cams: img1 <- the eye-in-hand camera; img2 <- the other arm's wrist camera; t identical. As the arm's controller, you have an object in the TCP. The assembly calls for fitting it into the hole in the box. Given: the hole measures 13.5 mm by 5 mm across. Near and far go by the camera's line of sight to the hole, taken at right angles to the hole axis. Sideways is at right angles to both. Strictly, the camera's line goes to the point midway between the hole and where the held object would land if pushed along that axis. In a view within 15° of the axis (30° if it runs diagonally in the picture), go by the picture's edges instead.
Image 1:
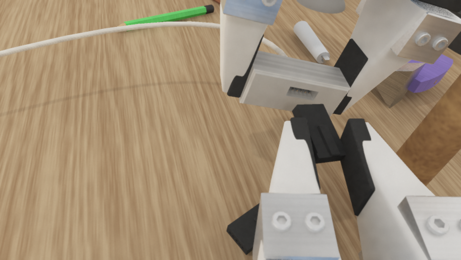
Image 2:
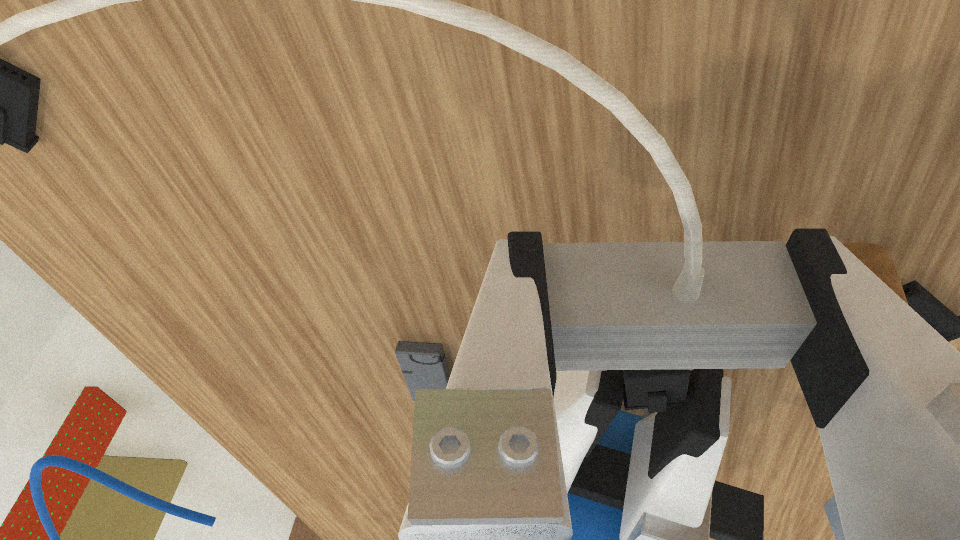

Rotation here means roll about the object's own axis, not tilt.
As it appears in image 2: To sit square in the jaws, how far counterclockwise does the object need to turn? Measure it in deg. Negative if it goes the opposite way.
-19
